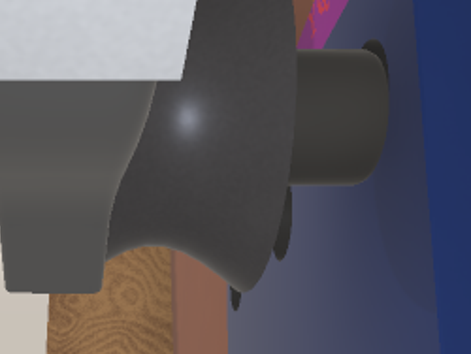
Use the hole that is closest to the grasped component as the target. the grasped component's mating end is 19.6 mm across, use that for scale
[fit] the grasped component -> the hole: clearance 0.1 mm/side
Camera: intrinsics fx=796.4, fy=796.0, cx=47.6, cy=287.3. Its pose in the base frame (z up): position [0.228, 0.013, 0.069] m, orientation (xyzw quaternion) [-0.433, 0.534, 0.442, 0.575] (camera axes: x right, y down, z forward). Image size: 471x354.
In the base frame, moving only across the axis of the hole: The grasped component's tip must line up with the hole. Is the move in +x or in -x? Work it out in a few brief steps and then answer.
Move down in the image ≈ -2.1 mm, along [-0.90, 0.44, 0.00]
Move away from the camera ≈ 8.3 mm, along [0.44, 0.90, 0.00]
x: -2.1 × -0.9 + 8.3 × 0.44 = 5.5 mm
Answer: +x

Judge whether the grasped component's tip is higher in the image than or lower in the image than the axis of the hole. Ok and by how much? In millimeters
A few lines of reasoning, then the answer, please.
Tip at (362, 118), hole at (365, 104)
Gap along the axis ≈ 2.9 mm
Pushed straight in, it lands at (382, 118)
Its miss has a component of 14.2 px down in the image
Scale that way ≈ 6.74 px/mm
Offset = 14.2 / 6.74 = 2.1 mm
Answer: Lower, 2.1 mm

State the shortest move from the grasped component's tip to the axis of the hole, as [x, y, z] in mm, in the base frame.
[5.5, 6.5, 0.0]

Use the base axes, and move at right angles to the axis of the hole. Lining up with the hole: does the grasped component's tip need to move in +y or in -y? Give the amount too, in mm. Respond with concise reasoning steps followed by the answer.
Move down in the image ≈ -2.1 mm, along [-0.90, 0.44, 0.00]
Move away from the camera ≈ 8.3 mm, along [0.44, 0.90, 0.00]
y: -2.1 × 0.44 + 8.3 × 0.9 = 6.5 mm
Answer: +y, 6.5 mm

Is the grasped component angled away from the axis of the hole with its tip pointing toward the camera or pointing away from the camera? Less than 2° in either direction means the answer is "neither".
Away

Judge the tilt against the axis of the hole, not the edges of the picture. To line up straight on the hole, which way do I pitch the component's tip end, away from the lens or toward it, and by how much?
Toward the lens, 3°

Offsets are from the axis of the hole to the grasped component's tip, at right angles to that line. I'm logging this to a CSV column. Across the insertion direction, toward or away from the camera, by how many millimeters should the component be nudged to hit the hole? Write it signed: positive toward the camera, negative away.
-8.3

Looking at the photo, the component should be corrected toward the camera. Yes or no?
No

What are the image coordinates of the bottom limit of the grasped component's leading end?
(357, 181)

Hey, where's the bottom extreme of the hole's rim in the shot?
(359, 168)

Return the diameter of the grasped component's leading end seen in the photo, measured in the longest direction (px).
129 px

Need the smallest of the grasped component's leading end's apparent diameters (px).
47 px

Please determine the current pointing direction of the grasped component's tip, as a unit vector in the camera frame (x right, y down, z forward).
[1.00, 0.00, -0.01]

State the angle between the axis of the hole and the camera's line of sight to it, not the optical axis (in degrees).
72°

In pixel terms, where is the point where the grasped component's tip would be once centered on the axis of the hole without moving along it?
(346, 104)
